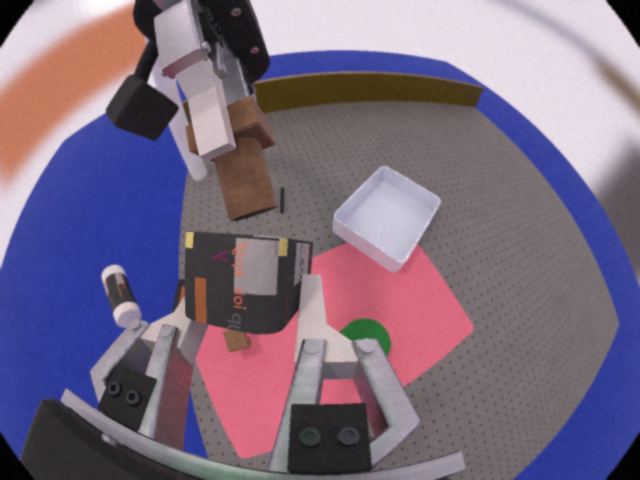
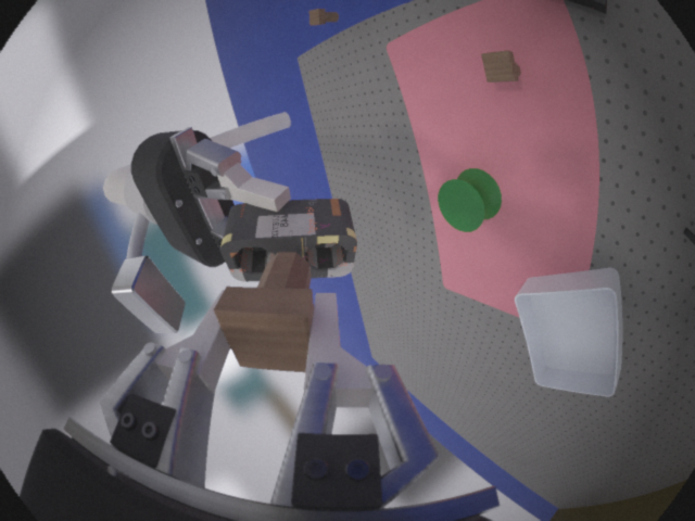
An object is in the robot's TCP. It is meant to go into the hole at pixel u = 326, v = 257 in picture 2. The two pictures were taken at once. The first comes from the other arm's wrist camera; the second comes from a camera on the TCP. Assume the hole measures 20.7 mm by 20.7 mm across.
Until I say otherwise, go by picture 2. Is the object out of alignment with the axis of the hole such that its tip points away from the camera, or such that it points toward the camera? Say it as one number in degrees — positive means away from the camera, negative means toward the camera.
20
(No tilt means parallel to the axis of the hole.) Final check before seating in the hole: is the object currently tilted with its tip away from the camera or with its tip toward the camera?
It is tilted with its tip 20° away from the camera.
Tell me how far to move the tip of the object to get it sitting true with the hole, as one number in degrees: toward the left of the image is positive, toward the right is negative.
9°
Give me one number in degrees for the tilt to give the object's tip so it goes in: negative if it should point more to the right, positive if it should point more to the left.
+9°
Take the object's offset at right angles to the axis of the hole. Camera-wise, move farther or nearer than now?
Farther
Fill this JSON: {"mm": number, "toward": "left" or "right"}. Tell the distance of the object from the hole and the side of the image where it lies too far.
{"mm": 18.2, "toward": "left"}
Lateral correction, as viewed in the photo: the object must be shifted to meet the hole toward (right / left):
Right
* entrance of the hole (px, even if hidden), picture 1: [274, 239]
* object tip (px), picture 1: [254, 213]
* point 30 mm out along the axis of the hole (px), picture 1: [279, 179]
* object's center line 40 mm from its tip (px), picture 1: [232, 129]
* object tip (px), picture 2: [289, 271]
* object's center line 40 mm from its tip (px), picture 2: [269, 338]
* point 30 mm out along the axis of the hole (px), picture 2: [333, 312]
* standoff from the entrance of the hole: 9.7 mm
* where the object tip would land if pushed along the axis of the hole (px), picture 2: [289, 254]
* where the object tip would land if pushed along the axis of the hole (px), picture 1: [252, 237]
